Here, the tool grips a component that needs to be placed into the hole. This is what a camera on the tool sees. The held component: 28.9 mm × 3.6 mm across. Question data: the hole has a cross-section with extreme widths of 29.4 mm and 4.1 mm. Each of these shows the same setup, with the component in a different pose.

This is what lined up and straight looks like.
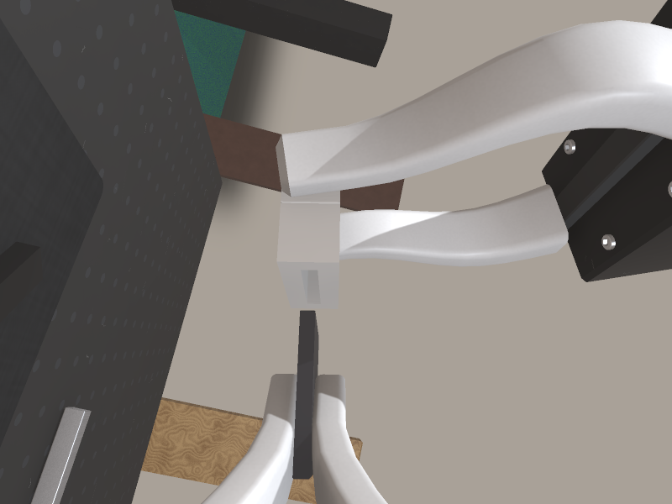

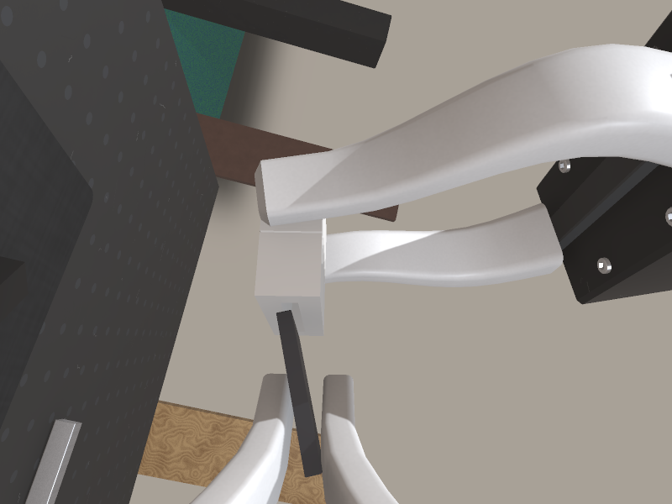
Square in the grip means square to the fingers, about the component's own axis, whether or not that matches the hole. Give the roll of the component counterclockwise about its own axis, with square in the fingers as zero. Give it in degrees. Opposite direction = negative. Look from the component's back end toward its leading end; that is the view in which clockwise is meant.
0.1

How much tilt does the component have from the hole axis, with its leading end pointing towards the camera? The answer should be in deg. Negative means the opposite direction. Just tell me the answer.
-1.8

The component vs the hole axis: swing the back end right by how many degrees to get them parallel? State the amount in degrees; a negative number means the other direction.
-13.1
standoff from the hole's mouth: 1.4 mm

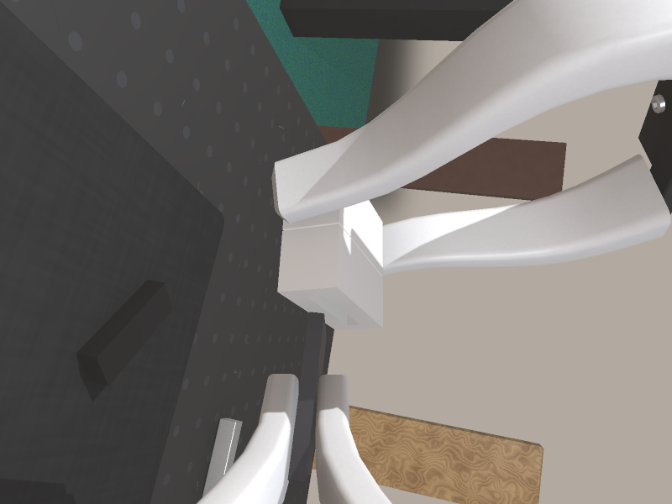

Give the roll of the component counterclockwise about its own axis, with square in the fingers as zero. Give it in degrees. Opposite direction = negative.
0.1

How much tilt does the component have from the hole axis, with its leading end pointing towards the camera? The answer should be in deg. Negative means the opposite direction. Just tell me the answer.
1.6

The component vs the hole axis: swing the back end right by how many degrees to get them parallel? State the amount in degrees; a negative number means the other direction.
4.1
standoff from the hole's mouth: 3.3 mm

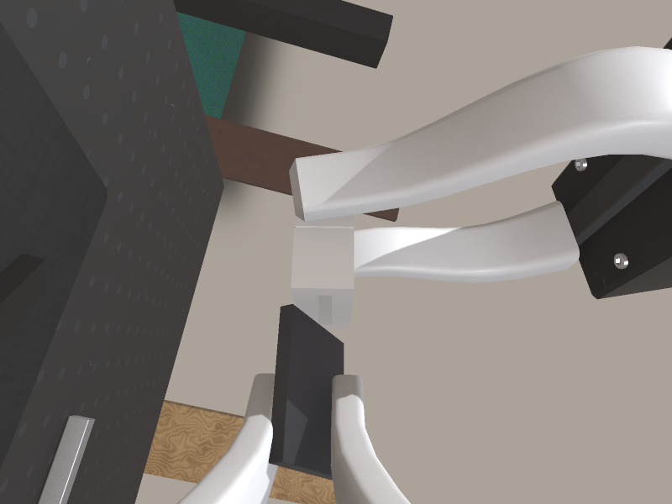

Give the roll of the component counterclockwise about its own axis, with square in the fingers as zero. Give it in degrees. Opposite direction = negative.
26.9

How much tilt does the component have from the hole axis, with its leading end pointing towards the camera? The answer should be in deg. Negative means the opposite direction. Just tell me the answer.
-9.6

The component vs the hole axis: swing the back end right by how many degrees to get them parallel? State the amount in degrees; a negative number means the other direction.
0.2
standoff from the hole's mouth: 3.6 mm

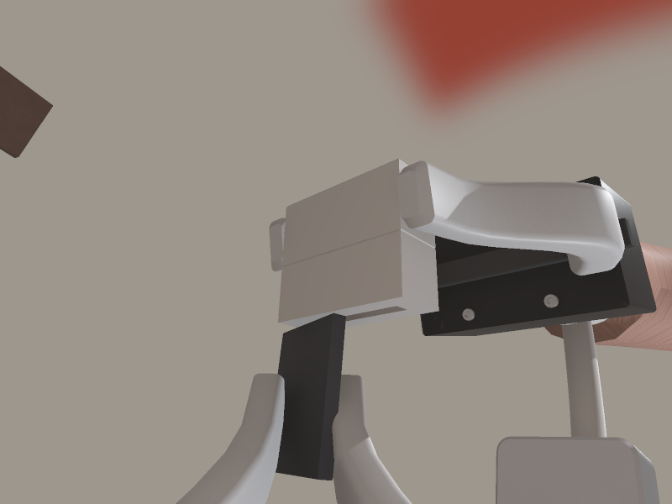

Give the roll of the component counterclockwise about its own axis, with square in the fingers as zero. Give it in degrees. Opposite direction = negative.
-30.1

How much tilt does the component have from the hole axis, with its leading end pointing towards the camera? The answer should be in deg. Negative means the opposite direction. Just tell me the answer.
-1.5

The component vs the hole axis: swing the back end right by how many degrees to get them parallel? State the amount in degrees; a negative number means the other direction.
3.5
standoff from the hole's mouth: 0.4 mm

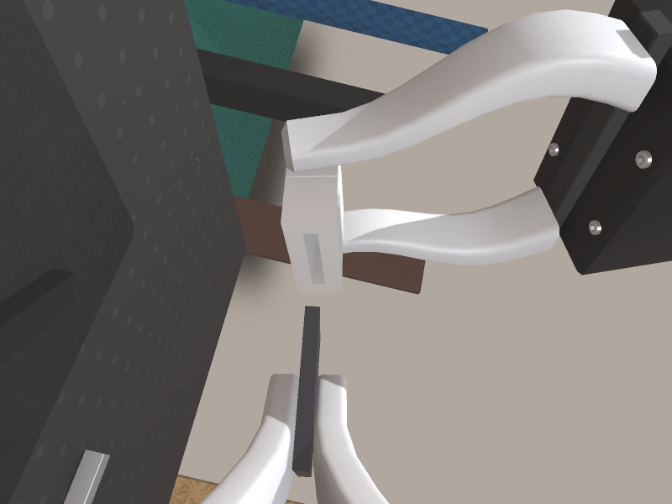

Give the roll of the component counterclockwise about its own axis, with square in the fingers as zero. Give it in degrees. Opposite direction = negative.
-1.4

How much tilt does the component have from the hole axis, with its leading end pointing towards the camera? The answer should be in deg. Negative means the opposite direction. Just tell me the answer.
4.5

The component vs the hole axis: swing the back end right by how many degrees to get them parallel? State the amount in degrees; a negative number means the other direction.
1.1
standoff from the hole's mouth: 22.5 mm
